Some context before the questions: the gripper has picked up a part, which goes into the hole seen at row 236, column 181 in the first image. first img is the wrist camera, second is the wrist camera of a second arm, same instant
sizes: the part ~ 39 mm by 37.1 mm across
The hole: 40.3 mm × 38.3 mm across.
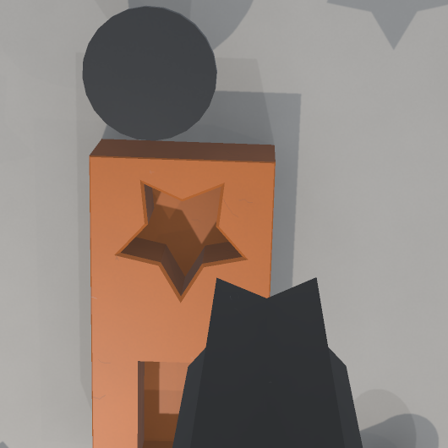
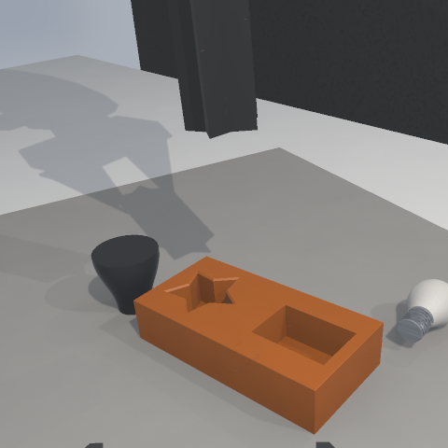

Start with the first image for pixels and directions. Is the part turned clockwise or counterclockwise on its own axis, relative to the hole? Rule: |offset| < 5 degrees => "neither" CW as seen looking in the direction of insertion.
neither

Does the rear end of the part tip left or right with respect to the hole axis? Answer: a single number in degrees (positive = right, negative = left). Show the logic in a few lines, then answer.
Tip at (266,342)
50 mm back along its center line: (267,435)
If it were straight, that would be at (268,444)
The difference has a component of 2.2 px left
At about 5.08 px/mm, that's 2.2 / 5.08 = 0.4 mm
Its rear end leans asin(0.4 / 50) = 0° that way
Answer: 0

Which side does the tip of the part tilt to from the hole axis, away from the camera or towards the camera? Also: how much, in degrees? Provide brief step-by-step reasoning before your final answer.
Tip at (266,342)
50 mm back along its center line: (267,435)
If it were straight, that would be at (268,444)
The difference has a component of 8.7 px towards the camera
At about 4.59 px/mm, that's 8.7 / 4.59 = 1.9 mm
Its rear end leans asin(1.9 / 50) = 2° that way, so its tip points away from the camera
Answer: away, 2 degrees
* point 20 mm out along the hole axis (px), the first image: (176,256)
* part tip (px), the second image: (224,126)
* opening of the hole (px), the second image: (204,290)
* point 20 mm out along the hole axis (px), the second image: (201,259)
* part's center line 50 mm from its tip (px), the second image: (213,19)
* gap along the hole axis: 84.4 mm
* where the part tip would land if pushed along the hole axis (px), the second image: (235,269)
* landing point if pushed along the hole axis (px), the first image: (265,237)
